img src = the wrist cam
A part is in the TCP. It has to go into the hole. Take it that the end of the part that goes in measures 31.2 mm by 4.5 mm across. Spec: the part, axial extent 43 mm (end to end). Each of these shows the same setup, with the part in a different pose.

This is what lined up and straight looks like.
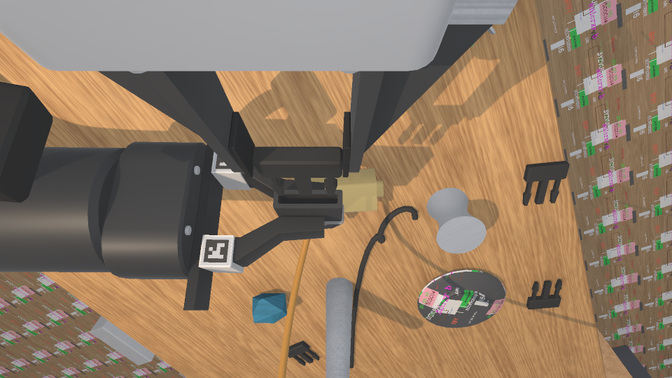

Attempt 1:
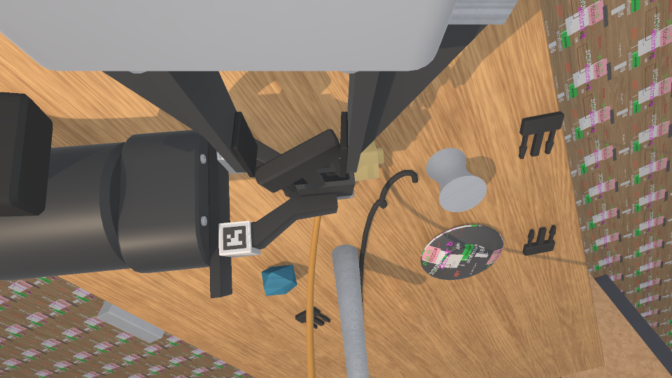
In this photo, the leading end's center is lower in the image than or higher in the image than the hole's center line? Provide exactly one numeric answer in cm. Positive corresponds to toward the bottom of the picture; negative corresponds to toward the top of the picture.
0.58
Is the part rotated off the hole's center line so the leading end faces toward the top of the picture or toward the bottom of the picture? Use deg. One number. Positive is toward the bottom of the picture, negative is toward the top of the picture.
0
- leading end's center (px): (318, 183)
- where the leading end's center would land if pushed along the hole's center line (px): (319, 188)
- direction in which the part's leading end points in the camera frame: [0.17, 0.23, 0.96]

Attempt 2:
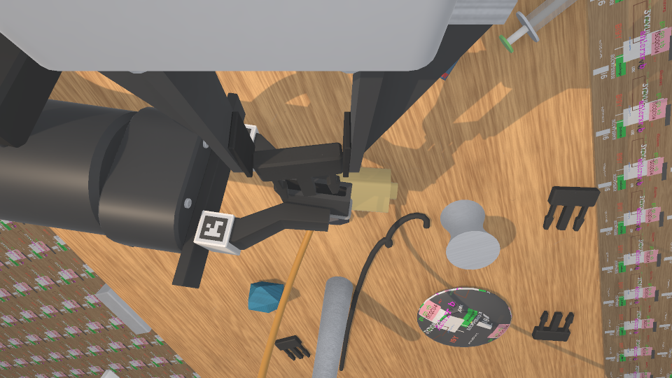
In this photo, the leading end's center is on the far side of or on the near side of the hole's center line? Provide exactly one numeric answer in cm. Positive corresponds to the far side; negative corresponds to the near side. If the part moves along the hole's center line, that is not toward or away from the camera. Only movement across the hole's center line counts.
-0.23
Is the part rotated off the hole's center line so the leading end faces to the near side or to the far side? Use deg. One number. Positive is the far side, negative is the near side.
-1
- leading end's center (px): (310, 192)
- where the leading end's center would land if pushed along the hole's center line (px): (310, 192)
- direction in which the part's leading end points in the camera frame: [0.05, 0.34, 0.94]

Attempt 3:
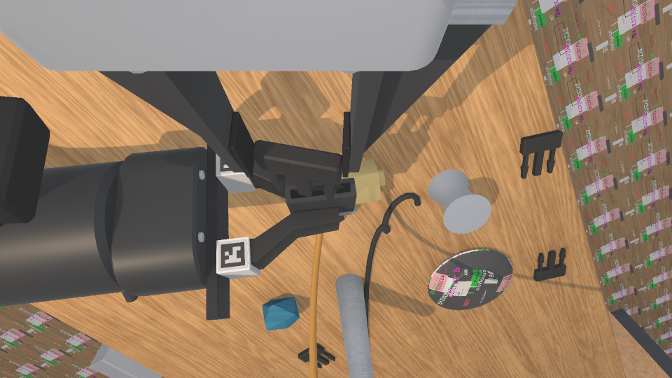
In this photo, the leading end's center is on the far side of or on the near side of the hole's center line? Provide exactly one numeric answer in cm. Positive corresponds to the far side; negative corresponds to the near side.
-0.18
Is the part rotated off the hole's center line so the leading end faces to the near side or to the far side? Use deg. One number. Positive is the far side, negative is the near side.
0
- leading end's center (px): (306, 192)
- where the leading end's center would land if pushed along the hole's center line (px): (307, 196)
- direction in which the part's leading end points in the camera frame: [0.00, 0.34, 0.94]

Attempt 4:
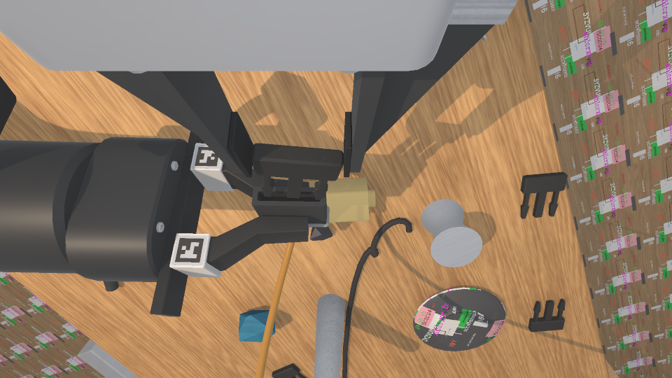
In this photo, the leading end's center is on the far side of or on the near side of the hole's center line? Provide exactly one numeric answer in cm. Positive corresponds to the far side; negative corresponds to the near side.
-0.08
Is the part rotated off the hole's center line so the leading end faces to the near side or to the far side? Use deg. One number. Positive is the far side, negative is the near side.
5
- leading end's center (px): (293, 194)
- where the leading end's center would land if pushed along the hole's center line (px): (293, 196)
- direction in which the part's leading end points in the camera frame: [-0.17, 0.37, 0.91]

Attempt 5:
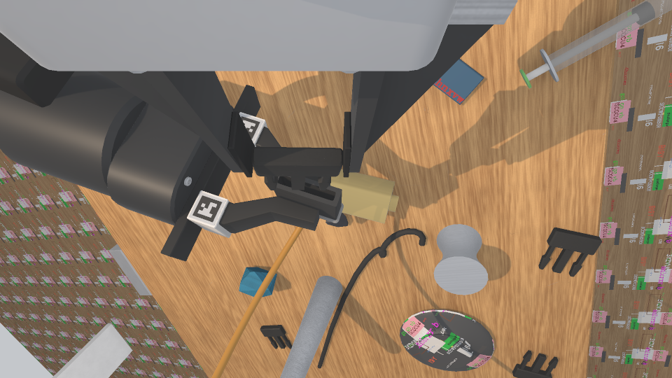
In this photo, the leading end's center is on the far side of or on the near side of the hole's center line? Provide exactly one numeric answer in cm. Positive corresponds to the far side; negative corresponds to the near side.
-0.17
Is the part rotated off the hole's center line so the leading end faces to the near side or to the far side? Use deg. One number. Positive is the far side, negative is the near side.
6
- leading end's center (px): (298, 186)
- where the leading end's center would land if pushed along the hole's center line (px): (299, 192)
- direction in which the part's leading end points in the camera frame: [-0.11, 0.26, 0.96]

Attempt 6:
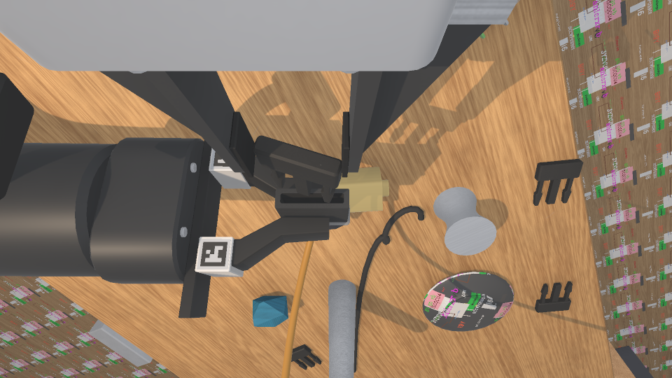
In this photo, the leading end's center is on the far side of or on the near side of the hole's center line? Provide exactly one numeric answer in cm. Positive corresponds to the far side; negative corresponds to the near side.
0.46
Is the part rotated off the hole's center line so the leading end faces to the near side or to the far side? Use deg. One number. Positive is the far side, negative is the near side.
1
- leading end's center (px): (304, 190)
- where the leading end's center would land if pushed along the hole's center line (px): (304, 191)
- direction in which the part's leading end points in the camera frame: [-0.02, 0.32, 0.95]

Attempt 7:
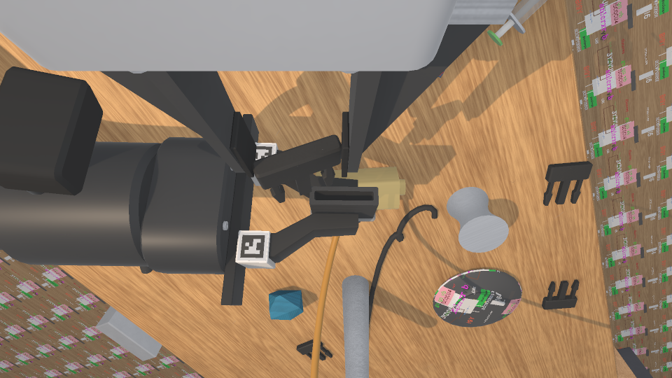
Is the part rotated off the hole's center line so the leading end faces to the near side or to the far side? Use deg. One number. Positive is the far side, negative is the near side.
1
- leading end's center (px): (304, 190)
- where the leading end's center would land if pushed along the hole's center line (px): (306, 197)
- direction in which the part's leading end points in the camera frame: [-0.02, 0.31, 0.95]
